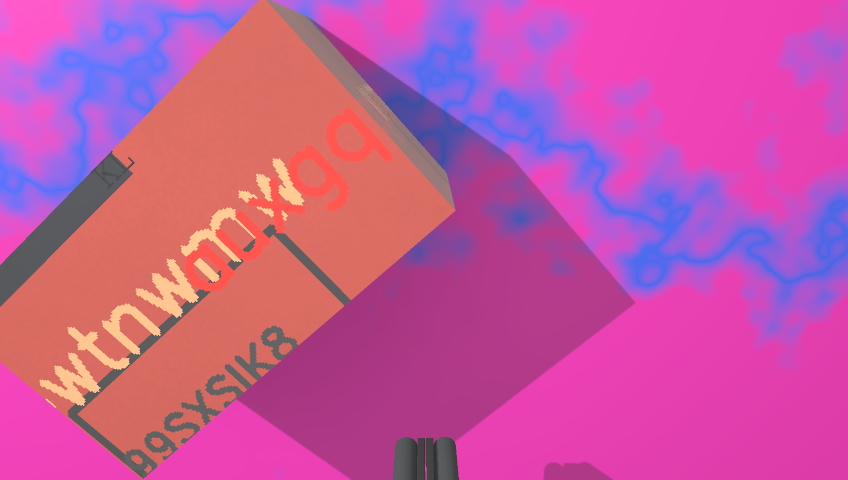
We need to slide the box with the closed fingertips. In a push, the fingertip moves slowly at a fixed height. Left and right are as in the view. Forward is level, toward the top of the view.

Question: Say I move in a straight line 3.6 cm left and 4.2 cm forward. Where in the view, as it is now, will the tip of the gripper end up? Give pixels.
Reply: (220, 270)

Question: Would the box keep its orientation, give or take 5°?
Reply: Yes.
